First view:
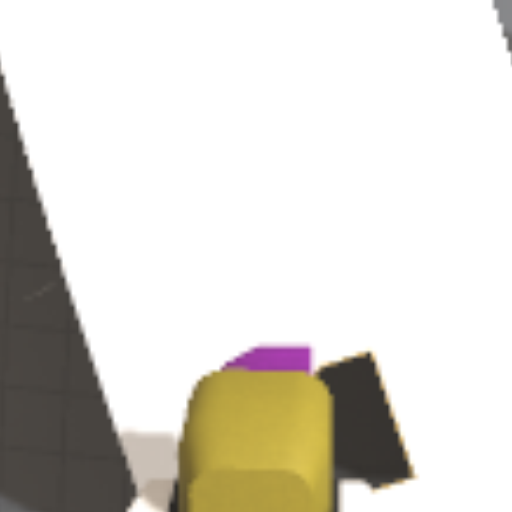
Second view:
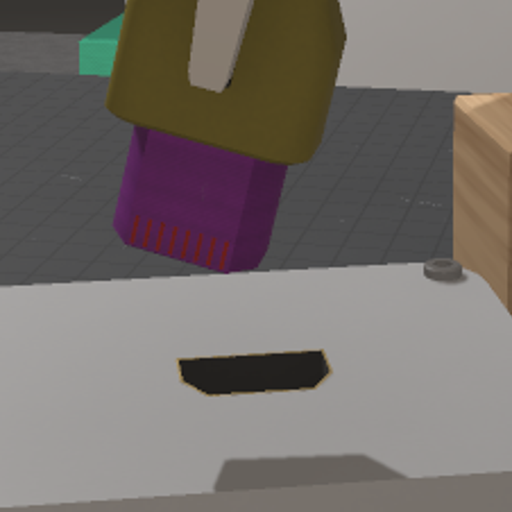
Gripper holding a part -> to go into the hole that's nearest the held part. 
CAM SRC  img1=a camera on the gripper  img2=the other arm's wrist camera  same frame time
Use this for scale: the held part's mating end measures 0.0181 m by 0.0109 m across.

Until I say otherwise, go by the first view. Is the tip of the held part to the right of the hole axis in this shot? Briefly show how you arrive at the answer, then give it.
Leading end at [268, 410], hole at [351, 427]
Gap along the axis ≈ 20.0 mm
Pushed straight in, it lands at [278, 382]
Its miss has a component of 72.8 px left
Scale that way ≈ 7.43 px/mm
Offset = 72.8 / 7.43 = 9.8 mm
Answer: no
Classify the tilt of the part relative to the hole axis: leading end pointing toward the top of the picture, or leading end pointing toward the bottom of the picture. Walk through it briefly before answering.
Leading end at [268, 410]
20 mm back along its center line: [259, 485]
If it were straight, that would be at [255, 445]
The difference has a component of 40.5 px toward the bottom of the picture
At about 8.56 px/mm, that's 40.5 / 8.56 = 4.7 mm
Its tail end leans asin(4.7 / 20) = 14° that way, so its leading end points toward the top of the picture
Answer: up
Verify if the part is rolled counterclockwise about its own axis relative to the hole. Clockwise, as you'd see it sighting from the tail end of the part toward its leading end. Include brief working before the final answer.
Across its leading end, its midline runs from [223, 410] to [313, 411]
Matched to the hole, that would run from [226, 422] to [310, 399]
So it's rolled about 18° clockwise
Answer: no
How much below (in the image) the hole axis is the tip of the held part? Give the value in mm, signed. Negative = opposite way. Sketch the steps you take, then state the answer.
Leading end at [268, 410], hole at [351, 427]
Gap along the axis ≈ 20.0 mm
Pushed straight in, it lands at [278, 382]
Its miss has a component of 44.4 px toward the top of the picture
Scale that way ≈ 7.07 px/mm
Offset = 44.4 / 7.07 = 6.3 mm
Answer: -6.3
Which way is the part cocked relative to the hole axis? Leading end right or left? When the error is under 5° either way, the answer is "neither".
neither
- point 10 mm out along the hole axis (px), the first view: [350, 443]
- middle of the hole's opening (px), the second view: [255, 373]
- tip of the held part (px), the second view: [186, 245]
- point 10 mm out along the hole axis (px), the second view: [254, 298]
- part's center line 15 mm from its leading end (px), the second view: [213, 127]
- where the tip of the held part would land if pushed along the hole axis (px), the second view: [189, 402]
